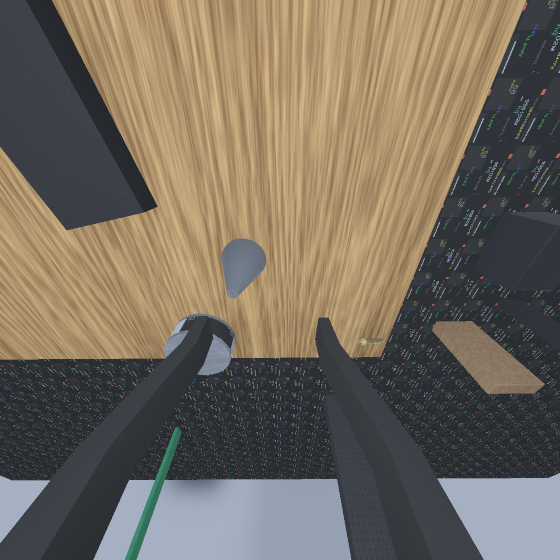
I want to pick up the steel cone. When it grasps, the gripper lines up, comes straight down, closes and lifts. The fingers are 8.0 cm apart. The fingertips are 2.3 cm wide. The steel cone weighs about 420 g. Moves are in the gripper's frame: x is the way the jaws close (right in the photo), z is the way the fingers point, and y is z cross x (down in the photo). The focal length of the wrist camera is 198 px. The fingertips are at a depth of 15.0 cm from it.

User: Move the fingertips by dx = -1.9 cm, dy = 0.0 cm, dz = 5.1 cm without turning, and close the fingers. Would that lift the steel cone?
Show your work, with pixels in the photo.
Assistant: Open fingertips: (206, 288) and (288, 289)
Their height above the table: 4.5 cm
Way in: clear.
The fingers overlap it by 2.1 cm from their tips.
Width at the pads: 2.2 cm
Once gripped, the pads press on it about 15° from head-on.
Weight: about 420 g
Center of mass: (241, 268), 0.4 cm horizontally from the middle of where it's gripped
The pads can hold that.
Answer: Yes
